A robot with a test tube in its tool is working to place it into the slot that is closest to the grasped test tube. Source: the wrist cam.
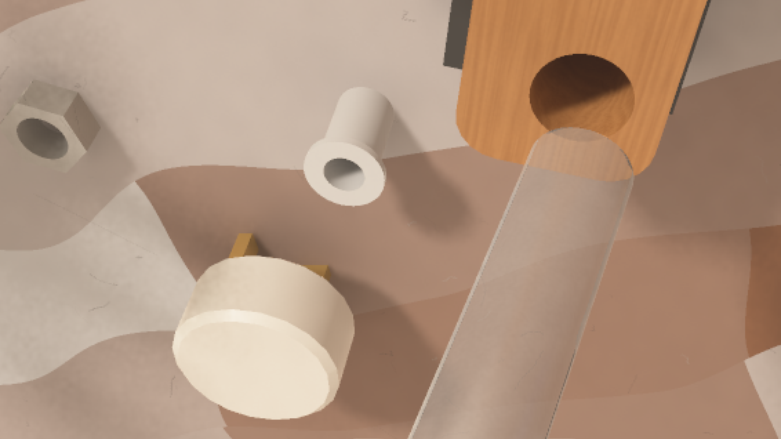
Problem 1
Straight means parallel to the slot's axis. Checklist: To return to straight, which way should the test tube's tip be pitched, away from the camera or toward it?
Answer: The tip should be pitched 4° away from the camera.
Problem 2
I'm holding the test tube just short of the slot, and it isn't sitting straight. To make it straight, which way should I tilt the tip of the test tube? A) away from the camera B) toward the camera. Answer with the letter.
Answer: A
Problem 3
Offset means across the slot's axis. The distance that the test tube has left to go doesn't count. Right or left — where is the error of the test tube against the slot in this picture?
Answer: Right
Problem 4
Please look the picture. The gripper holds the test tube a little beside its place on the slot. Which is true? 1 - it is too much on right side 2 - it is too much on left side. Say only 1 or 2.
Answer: 1
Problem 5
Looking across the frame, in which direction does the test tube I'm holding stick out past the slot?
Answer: To the right.
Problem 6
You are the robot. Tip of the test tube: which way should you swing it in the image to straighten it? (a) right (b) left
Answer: b
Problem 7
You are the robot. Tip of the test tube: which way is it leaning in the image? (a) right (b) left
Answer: a
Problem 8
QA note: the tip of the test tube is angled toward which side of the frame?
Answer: Right
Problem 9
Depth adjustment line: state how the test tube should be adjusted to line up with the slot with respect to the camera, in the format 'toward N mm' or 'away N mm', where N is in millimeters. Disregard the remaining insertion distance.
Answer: away 2.9 mm
